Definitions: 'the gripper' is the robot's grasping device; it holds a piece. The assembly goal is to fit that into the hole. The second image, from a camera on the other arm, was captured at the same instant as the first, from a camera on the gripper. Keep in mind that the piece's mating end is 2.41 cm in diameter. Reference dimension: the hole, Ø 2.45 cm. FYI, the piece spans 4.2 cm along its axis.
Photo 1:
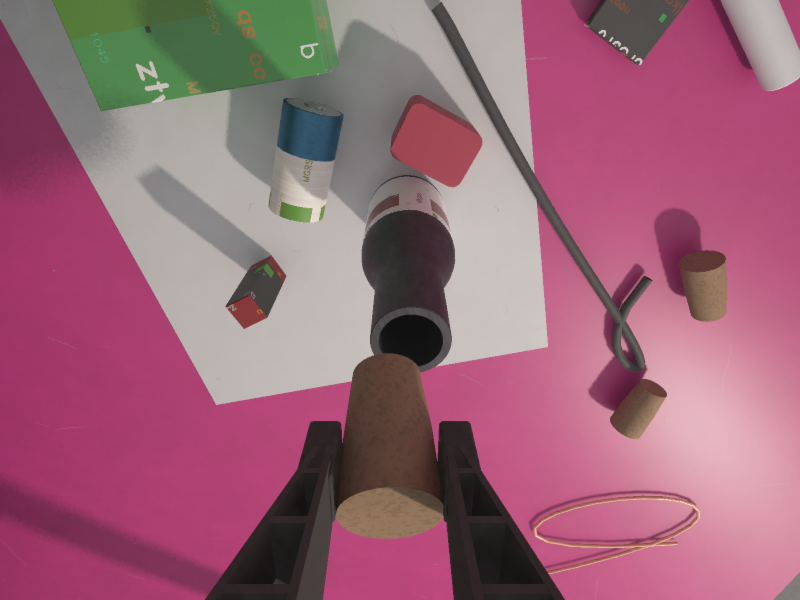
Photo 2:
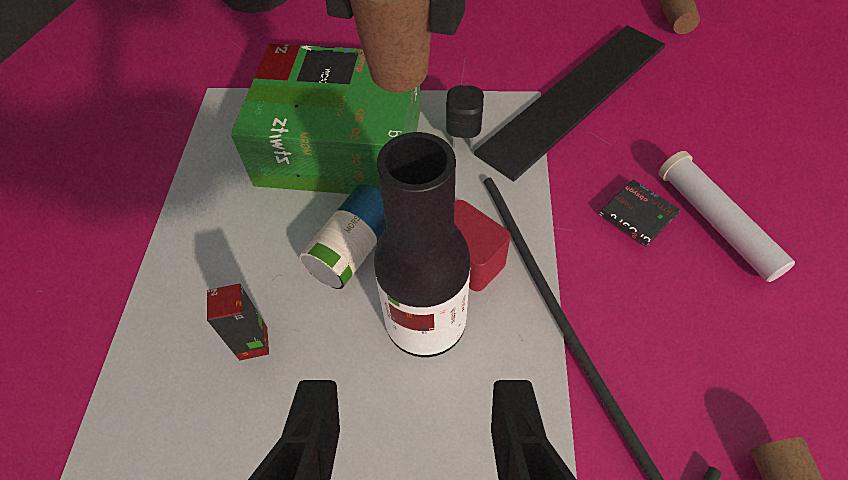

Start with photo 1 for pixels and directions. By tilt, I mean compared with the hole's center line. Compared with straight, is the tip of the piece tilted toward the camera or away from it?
The tip is tilted 9.9° toward the camera.
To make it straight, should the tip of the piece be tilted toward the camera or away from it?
The tip should be tilted 9.9° away from the camera.
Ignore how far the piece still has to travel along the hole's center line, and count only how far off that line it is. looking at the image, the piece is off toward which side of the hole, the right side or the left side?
the left side
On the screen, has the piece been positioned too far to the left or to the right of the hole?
It has been positioned too far to the left.
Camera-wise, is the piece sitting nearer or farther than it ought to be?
nearer
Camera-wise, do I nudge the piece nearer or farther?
farther
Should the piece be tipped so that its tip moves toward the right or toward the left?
Its tip should move toward the right.
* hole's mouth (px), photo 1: (410, 341)
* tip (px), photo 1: (386, 377)
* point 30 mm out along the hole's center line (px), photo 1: (412, 395)
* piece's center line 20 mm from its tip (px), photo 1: (388, 433)
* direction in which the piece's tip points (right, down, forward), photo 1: [-0.04, -0.65, 0.76]
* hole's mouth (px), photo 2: (416, 160)
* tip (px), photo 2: (398, 68)
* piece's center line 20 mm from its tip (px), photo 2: (394, 26)
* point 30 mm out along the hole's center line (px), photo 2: (412, 102)
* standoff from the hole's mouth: 34.2 mm
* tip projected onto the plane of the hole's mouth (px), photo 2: (404, 136)
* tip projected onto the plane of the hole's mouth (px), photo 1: (389, 317)
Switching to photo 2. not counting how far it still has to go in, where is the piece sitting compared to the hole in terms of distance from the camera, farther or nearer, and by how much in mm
farther, 13.0 mm
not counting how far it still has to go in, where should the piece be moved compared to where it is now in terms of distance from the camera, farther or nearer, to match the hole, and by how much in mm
nearer, 13.0 mm
